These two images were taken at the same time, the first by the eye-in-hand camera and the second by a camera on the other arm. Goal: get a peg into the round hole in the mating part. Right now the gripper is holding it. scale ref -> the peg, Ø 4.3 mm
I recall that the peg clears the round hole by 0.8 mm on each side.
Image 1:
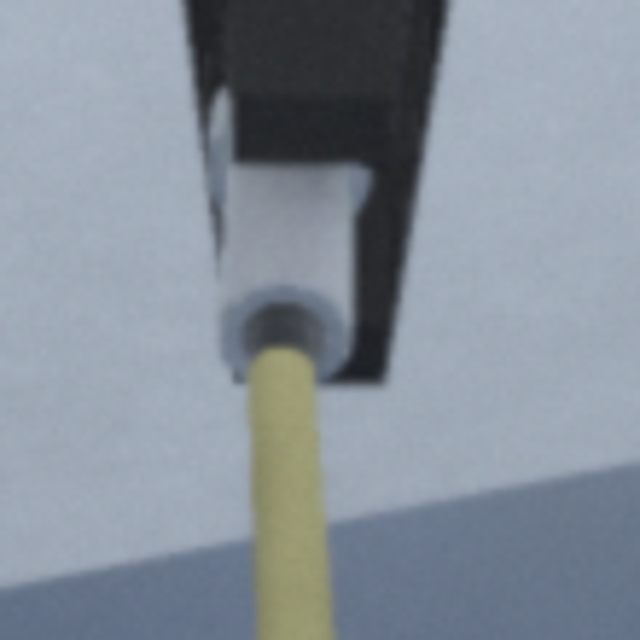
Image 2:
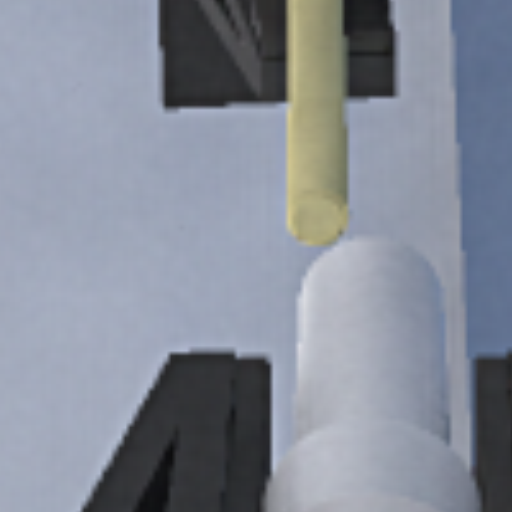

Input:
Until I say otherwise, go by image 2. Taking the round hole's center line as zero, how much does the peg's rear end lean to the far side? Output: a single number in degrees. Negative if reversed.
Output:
2

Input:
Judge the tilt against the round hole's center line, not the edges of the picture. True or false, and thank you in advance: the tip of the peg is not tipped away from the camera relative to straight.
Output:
True

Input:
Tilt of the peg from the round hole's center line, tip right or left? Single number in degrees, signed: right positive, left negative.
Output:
1

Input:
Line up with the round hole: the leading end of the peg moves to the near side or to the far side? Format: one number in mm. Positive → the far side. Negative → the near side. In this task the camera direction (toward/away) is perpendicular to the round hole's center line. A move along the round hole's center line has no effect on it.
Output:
0

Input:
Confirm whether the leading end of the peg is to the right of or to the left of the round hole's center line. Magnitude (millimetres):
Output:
4 mm left

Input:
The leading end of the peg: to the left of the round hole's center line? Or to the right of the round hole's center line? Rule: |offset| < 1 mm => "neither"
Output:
left
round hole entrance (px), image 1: [284, 339]
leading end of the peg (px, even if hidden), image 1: [280, 373]
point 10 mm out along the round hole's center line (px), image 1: [281, 419]
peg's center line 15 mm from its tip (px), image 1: [287, 501]
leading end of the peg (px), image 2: [317, 220]
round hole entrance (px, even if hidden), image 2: [371, 298]
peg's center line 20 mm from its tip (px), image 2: [317, 104]
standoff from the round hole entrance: 10 mm
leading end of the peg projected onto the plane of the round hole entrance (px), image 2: [314, 296]
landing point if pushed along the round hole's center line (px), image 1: [283, 292]
